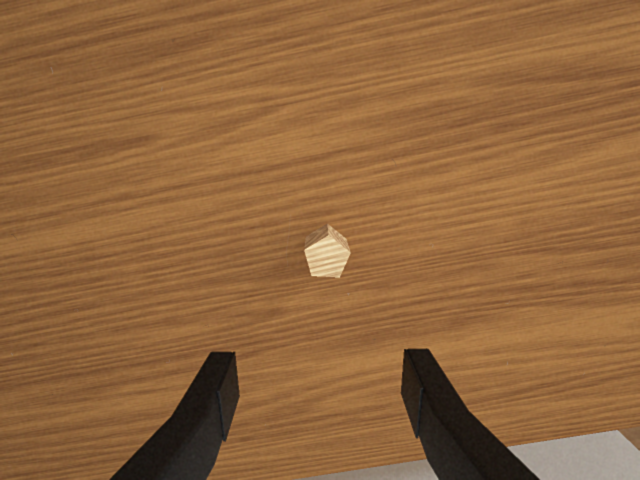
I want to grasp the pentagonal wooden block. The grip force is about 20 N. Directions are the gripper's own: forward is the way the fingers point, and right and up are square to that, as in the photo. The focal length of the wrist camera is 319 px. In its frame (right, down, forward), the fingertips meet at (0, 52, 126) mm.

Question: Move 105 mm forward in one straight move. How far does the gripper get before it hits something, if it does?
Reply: All the way

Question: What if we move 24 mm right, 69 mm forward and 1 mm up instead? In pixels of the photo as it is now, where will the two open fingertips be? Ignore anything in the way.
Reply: (305, 292) and (412, 290)

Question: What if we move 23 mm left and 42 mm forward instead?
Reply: (211, 319) and (337, 317)

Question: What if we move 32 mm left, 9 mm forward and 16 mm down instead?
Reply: (172, 391) and (321, 388)

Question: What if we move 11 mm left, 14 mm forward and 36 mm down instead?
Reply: (228, 418) and (366, 415)
